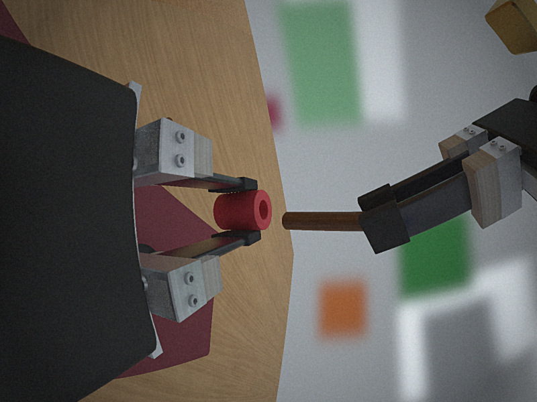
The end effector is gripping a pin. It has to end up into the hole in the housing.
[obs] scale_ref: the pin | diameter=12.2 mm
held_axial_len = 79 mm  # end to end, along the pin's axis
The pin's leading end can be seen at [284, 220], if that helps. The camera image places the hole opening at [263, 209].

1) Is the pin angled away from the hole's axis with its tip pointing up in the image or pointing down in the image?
up
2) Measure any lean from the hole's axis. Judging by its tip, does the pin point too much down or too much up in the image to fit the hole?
up
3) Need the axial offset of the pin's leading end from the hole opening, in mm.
12.6 mm
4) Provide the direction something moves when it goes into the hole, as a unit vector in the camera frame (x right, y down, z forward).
[-0.91, 0.07, 0.42]
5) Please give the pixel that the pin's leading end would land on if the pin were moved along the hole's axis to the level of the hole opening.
[267, 221]
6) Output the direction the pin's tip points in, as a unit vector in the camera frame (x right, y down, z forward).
[-0.89, 0.02, 0.46]
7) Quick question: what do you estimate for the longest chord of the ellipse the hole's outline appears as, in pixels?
20 px
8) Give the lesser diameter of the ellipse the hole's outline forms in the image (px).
9 px
